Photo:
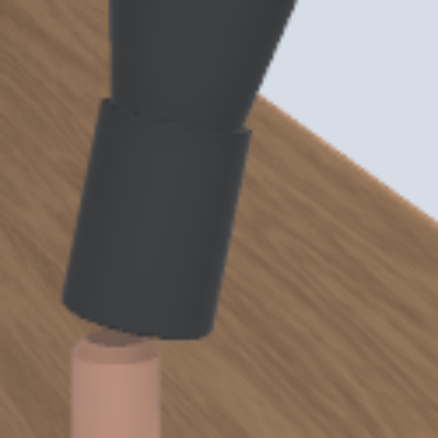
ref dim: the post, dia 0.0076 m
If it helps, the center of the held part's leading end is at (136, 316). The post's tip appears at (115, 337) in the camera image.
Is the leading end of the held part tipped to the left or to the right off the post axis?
Left

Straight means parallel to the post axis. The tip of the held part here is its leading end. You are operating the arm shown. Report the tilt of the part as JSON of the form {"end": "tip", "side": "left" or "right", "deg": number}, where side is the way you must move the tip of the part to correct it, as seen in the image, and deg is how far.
{"end": "tip", "side": "right", "deg": 11}

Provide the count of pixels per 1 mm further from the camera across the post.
3.4

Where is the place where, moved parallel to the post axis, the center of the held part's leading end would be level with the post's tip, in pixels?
(136, 336)

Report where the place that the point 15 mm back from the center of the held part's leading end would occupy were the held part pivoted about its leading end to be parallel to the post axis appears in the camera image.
(136, 141)

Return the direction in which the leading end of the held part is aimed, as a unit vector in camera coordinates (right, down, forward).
[-0.20, 0.98, -0.01]

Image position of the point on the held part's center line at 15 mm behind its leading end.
(170, 144)

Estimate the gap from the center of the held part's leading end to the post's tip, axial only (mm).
1.7

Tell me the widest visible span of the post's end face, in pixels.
60

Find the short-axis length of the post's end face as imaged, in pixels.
18

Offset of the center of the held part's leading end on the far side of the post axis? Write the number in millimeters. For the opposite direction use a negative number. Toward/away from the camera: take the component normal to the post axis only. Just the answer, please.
+0.3

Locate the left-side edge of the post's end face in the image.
(85, 337)

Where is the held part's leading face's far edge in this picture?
(135, 299)

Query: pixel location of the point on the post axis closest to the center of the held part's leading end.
(115, 317)
